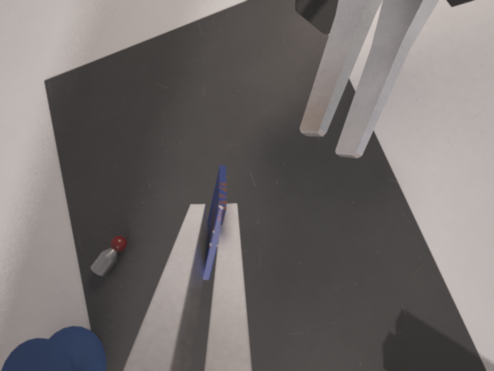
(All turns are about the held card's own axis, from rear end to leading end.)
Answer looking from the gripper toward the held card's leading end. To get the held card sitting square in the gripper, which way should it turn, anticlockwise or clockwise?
anticlockwise

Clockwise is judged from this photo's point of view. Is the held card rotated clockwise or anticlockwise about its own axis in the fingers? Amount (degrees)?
14 degrees clockwise

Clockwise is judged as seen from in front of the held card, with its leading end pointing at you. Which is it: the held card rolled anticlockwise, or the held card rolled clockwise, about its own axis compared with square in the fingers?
anticlockwise
